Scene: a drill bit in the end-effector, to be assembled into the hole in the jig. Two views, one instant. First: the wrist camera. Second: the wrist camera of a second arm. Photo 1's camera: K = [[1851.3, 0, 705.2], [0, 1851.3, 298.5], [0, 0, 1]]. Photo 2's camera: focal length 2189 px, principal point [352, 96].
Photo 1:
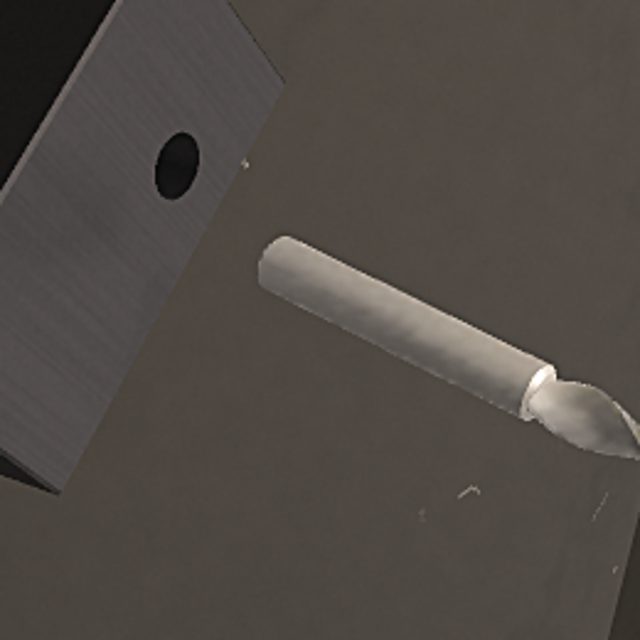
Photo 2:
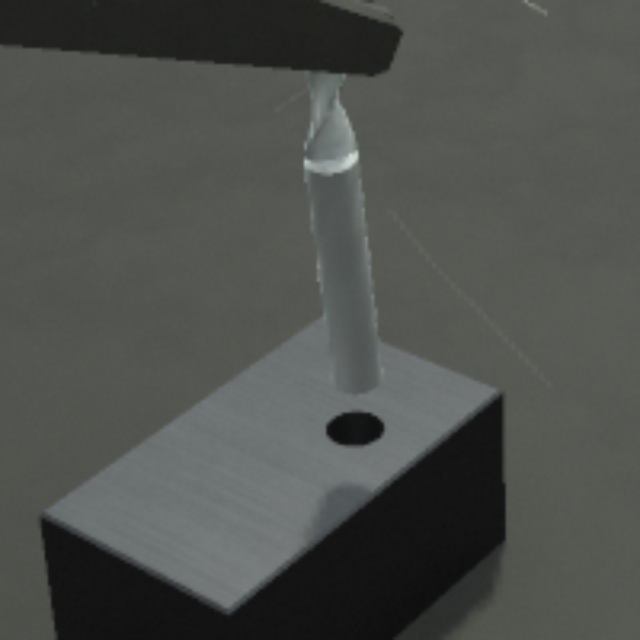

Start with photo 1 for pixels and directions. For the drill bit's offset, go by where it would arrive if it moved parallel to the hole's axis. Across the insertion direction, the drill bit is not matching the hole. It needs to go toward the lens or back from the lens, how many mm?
Toward the lens, 2.4 mm.
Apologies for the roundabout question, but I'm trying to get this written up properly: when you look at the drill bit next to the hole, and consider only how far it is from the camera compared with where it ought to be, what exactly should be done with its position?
Move it closer to the camera
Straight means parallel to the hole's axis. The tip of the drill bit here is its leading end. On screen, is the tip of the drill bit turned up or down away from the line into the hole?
up
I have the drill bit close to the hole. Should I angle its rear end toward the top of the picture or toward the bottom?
Top
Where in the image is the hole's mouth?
[177, 166]
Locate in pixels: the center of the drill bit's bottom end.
[272, 260]
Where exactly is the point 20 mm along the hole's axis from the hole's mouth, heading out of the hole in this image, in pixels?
[380, 222]
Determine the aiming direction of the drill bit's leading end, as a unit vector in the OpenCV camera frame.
[-0.86, -0.40, 0.32]
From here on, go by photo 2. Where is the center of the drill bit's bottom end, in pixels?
[357, 380]
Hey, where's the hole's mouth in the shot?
[355, 428]
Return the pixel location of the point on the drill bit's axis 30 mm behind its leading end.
[327, 127]
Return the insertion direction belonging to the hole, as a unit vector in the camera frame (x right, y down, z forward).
[0.04, 0.89, 0.46]
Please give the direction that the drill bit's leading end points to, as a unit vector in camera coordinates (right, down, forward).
[0.09, 0.81, 0.58]
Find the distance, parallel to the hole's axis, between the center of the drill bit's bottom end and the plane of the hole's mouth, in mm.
9.9 mm
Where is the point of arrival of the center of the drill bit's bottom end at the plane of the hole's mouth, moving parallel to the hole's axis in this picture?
[361, 464]
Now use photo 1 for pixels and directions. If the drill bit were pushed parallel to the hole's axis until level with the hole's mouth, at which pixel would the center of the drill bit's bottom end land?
[176, 232]
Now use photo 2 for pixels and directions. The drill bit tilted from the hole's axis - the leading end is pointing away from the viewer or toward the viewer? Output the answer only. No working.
away
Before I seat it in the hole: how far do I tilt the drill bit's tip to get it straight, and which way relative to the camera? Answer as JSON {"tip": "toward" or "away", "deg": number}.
{"tip": "toward", "deg": 8.5}
